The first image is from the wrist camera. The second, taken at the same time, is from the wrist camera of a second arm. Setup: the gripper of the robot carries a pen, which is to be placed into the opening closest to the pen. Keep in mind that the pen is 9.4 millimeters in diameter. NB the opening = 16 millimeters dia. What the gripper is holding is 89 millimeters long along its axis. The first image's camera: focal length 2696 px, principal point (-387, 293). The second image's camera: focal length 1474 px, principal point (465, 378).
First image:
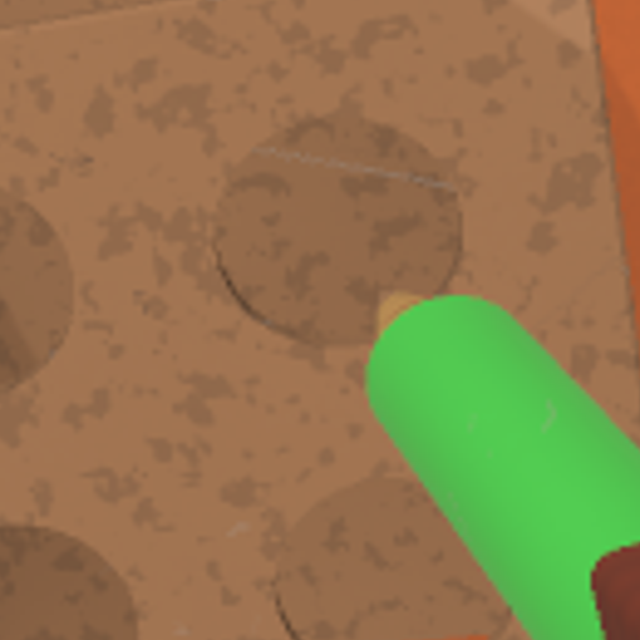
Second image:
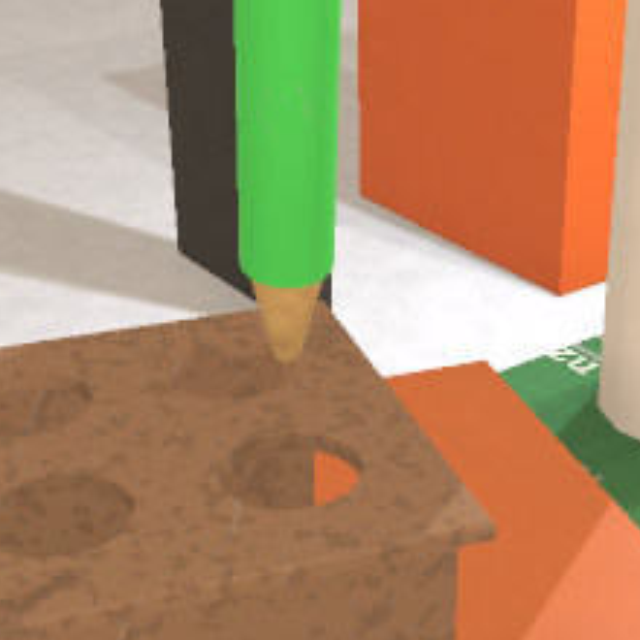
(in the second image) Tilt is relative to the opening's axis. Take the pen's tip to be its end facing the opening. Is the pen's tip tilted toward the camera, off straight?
No.

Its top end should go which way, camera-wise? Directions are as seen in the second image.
Away from the camera.

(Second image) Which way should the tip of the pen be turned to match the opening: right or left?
Right

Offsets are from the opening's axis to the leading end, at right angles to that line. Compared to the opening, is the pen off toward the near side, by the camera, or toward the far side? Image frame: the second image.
Toward the near side, 2.6 mm.

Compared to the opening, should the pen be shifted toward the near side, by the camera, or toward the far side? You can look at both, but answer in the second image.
Toward the far side, 2.6 mm.
